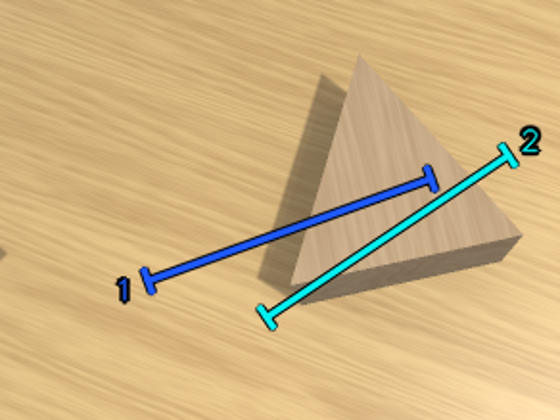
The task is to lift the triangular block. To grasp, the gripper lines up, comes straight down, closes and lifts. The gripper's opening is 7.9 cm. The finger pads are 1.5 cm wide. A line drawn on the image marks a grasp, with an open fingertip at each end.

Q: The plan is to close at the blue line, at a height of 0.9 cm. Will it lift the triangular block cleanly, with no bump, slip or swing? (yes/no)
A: no
